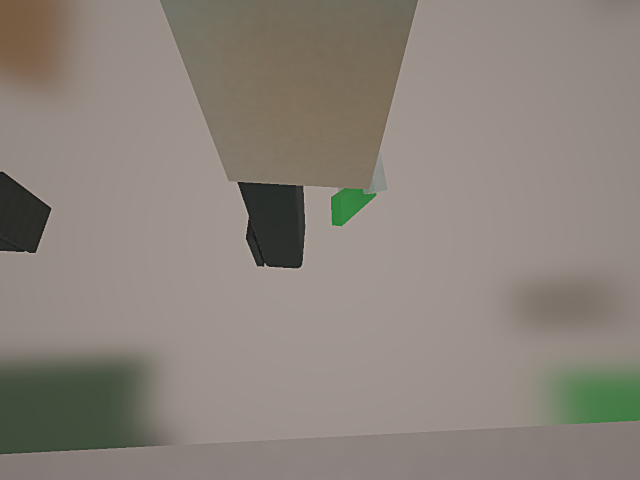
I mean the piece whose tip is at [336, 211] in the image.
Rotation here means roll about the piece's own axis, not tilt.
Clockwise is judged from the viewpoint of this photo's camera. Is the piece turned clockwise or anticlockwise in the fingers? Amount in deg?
Clockwise, 16.6°
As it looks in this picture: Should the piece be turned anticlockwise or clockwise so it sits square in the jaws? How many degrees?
Anticlockwise, 16.6°
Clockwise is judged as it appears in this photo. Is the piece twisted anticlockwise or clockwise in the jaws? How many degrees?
Clockwise, 16.6°
